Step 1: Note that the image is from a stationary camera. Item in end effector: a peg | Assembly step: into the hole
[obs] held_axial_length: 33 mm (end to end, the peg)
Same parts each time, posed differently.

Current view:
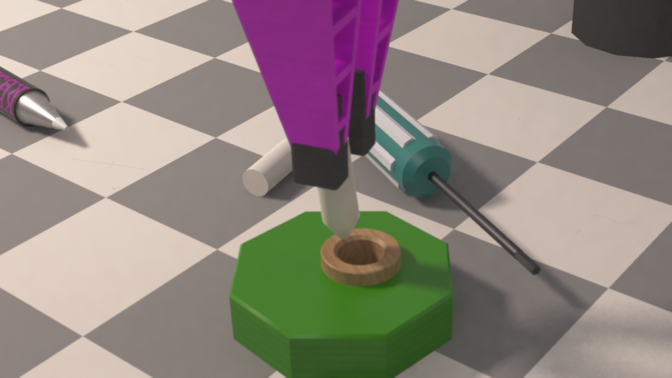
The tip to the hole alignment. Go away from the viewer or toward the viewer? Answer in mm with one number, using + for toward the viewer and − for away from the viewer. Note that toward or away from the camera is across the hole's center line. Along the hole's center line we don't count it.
0.5
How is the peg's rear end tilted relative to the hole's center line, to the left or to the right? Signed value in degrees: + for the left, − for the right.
6
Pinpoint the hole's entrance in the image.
[360, 249]

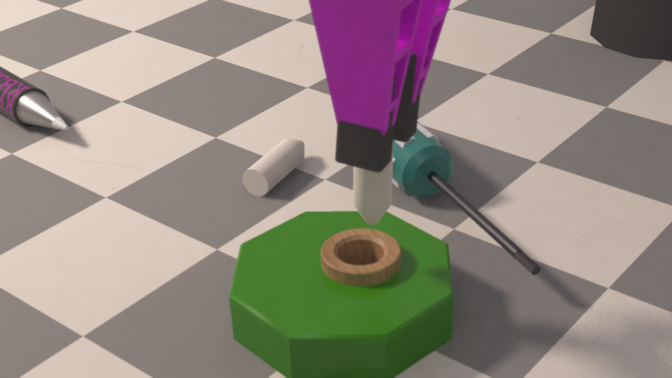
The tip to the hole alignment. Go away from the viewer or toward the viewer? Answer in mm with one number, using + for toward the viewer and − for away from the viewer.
-0.9
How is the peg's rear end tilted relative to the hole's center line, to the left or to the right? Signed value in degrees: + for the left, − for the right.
-2
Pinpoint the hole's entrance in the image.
[360, 249]

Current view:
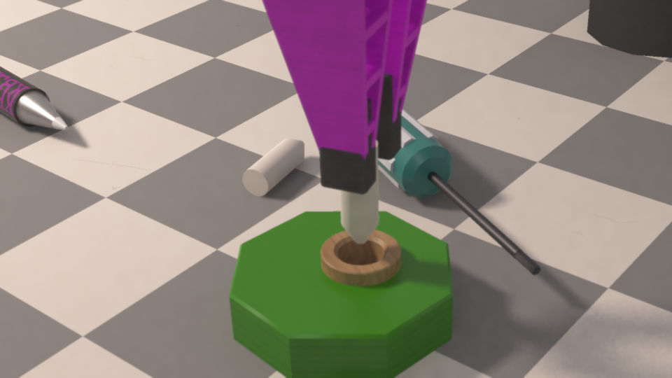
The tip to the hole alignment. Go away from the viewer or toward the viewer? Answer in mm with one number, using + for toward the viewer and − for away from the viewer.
0.0
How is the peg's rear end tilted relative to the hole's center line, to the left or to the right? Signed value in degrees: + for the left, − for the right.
0
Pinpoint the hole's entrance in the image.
[360, 249]

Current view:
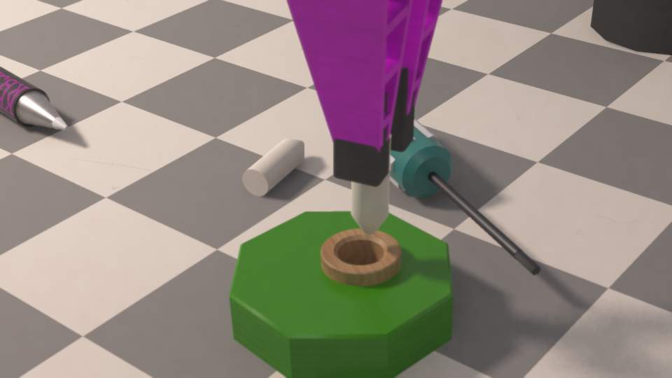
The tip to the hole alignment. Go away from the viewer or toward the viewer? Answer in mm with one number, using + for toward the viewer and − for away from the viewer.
1.9
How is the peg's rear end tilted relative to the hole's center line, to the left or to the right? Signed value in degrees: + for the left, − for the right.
-2
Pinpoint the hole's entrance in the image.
[360, 249]

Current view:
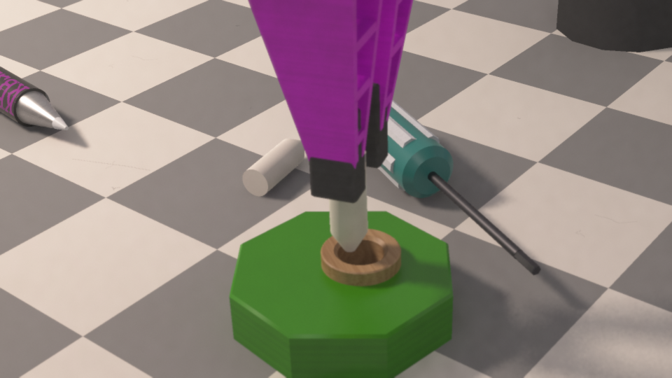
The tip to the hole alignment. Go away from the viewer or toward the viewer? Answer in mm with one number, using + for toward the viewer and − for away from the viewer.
0.4
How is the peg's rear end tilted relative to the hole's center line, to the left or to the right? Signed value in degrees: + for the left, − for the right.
0
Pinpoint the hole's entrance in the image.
[360, 249]

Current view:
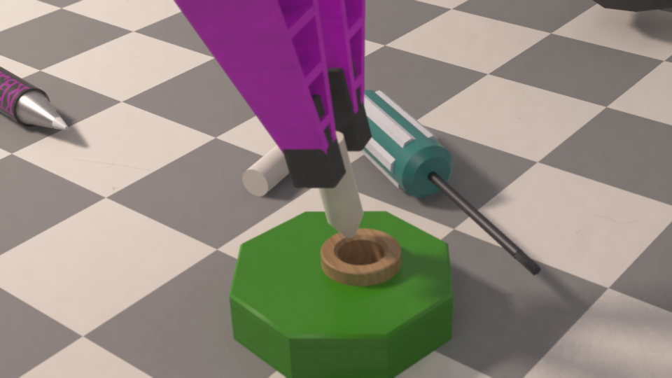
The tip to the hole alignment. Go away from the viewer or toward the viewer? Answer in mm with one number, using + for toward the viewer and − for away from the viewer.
4.9
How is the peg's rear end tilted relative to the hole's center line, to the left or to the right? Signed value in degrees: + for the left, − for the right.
12
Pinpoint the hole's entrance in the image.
[360, 249]

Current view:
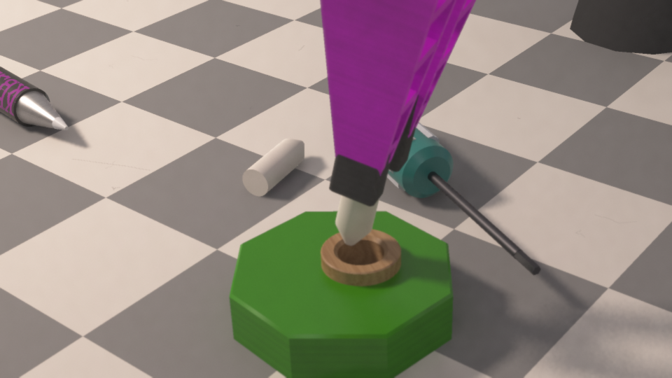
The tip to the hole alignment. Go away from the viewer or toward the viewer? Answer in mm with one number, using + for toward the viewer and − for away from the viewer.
3.2
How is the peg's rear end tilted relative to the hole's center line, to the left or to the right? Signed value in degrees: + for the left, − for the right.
-12
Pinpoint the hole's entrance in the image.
[360, 249]

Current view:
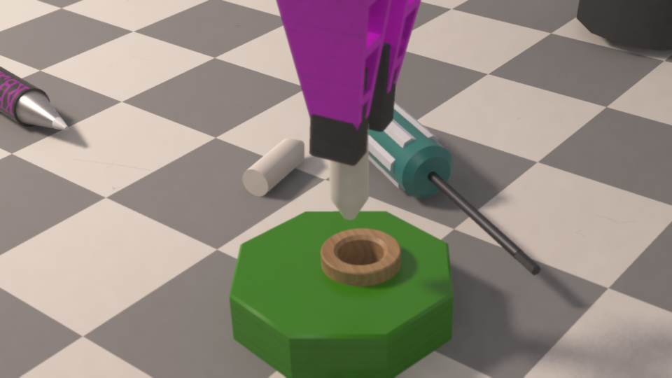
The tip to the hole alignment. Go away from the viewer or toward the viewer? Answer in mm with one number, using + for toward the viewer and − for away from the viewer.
-5.0
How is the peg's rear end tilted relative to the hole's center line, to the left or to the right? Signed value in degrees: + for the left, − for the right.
-1
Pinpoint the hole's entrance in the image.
[360, 249]
